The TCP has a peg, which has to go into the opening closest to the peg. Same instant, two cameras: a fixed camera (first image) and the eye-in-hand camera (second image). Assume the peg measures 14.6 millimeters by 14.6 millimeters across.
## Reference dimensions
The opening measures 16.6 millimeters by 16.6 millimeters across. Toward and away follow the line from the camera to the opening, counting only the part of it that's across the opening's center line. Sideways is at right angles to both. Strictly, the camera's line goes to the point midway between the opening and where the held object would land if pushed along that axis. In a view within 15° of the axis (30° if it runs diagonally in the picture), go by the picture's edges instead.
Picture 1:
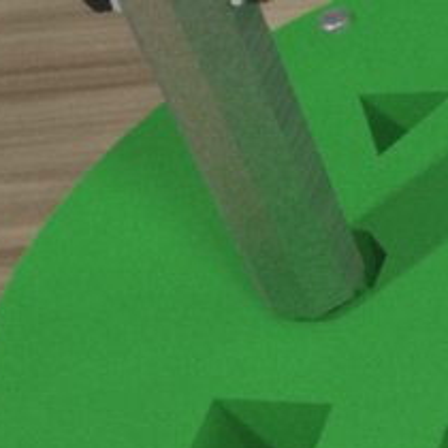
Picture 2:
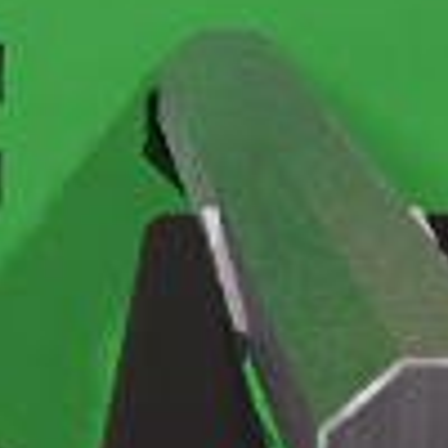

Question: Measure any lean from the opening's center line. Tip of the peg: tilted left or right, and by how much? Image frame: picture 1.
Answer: Left by 2°
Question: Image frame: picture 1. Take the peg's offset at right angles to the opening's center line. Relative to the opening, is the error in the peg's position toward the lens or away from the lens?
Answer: Toward the lens
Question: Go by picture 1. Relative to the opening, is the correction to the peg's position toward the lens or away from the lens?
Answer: Away from the lens
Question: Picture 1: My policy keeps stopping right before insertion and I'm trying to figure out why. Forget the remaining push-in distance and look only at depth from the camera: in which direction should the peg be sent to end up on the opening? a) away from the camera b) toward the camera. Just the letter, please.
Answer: a
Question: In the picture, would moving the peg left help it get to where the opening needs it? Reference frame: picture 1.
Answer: No
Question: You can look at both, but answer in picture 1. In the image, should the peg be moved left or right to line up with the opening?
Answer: Right
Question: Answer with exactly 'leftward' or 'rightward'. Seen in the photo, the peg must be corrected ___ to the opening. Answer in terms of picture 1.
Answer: rightward
